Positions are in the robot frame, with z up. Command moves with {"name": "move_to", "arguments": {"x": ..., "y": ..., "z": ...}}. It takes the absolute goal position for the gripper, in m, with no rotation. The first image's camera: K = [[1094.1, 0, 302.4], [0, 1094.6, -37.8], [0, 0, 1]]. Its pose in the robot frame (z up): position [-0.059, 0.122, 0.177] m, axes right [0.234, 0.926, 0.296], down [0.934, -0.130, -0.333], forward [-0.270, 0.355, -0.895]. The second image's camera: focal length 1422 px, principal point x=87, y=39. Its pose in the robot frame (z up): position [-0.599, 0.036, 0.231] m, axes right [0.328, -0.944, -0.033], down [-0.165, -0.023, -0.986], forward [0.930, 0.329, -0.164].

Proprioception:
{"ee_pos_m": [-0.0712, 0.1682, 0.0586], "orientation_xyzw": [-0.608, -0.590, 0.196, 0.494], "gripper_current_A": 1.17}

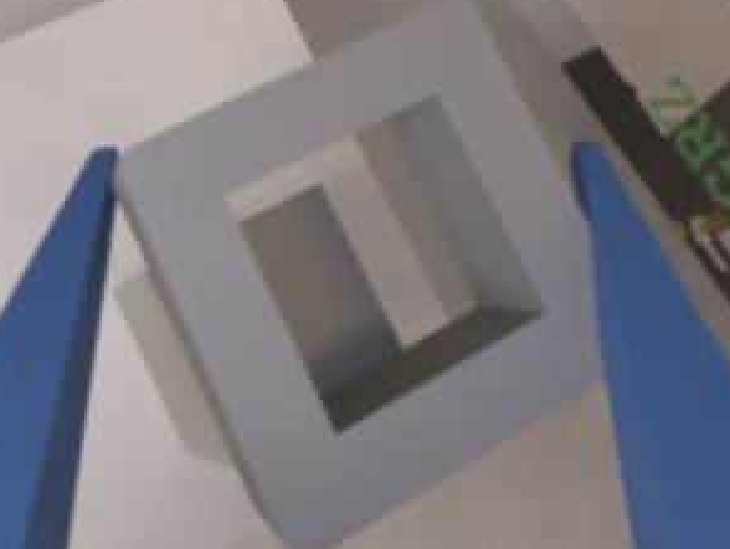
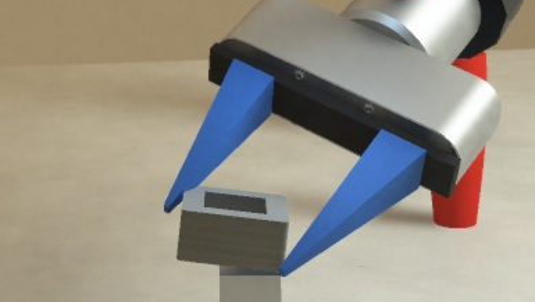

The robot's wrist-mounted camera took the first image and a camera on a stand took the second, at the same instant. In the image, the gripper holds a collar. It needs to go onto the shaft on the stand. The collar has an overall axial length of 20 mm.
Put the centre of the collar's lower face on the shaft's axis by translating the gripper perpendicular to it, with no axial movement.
{"name": "move_to", "arguments": {"x": -0.0661, "y": 0.1615, "z": 0.0586}}

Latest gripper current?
1.17 A
